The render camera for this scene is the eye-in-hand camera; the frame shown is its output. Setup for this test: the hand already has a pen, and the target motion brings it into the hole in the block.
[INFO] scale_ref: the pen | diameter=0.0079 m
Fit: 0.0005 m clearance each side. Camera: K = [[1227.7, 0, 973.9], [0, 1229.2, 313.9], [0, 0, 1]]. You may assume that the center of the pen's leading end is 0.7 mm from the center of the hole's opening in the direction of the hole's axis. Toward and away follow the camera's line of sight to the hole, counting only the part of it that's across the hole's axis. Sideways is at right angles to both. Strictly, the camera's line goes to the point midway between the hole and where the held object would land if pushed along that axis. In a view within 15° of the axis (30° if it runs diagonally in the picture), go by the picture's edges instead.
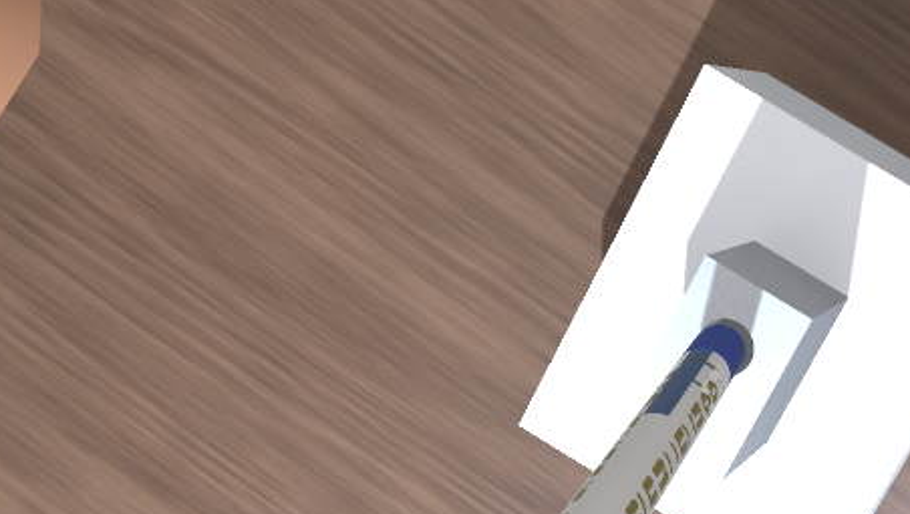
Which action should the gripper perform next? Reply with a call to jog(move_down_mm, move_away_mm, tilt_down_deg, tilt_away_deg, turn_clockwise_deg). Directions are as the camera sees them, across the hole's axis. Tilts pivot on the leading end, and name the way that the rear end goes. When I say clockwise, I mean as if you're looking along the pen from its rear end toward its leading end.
jog(0.3, -0.5, -10, 3, 0)
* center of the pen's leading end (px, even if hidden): (720, 347)
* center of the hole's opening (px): (726, 347)
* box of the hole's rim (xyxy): [698, 318, 754, 375]
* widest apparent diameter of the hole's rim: 58 px
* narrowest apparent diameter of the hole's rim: 54 px
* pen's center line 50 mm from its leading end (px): (634, 475)
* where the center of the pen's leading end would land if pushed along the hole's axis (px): (722, 346)
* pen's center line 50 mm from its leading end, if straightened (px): (576, 424)
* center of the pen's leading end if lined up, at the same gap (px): (724, 348)
